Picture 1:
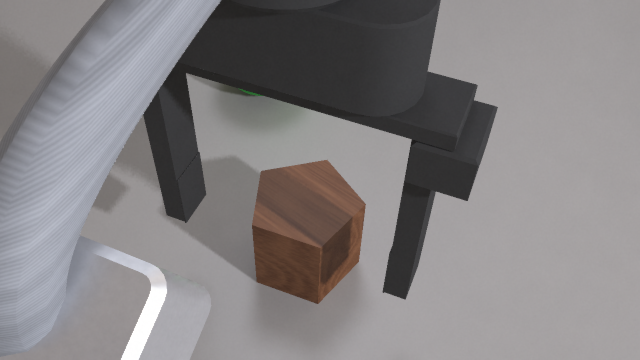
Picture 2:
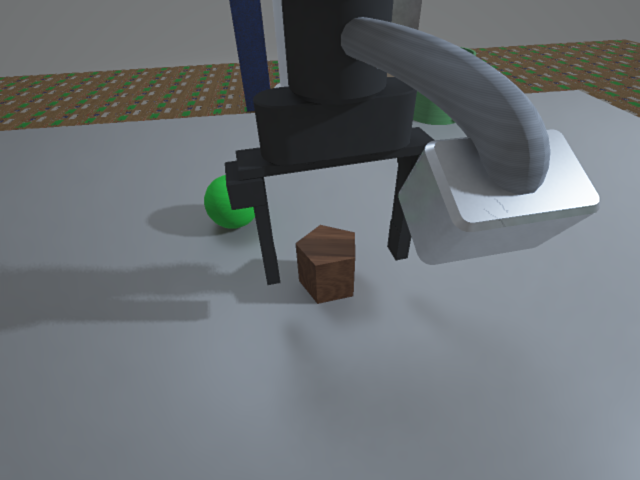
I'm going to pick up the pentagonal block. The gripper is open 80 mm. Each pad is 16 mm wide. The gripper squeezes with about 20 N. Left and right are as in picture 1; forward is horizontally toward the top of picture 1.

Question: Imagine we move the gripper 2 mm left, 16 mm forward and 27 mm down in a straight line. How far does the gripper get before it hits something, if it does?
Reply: All the way
